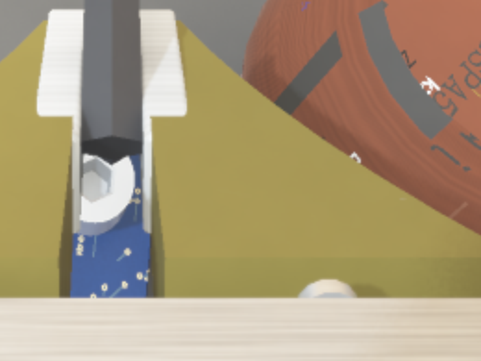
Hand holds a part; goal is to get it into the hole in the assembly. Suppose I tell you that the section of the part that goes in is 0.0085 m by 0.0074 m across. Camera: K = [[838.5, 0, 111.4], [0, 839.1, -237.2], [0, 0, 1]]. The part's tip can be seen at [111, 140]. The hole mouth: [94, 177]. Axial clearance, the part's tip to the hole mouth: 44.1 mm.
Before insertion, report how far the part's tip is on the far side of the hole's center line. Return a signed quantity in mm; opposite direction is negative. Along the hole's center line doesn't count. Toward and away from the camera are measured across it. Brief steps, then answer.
Tip at [111, 140], hole at [94, 177]
Gap along the axis ≈ 44.1 mm
Pushed straight in, it lands at [88, 209]
Its miss has a component of 31.7 px toward the camera
Scale that way ≈ 4.99 px/mm
Offset = 31.7 / 4.99 = 6.4 mm
=> -6.4
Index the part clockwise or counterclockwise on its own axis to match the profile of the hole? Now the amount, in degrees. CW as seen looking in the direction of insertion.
Clockwise, 7°
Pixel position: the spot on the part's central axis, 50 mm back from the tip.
[111, 7]
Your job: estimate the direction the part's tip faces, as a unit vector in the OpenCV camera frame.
[0.00, 0.68, 0.74]
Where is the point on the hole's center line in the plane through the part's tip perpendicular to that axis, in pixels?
[118, 103]
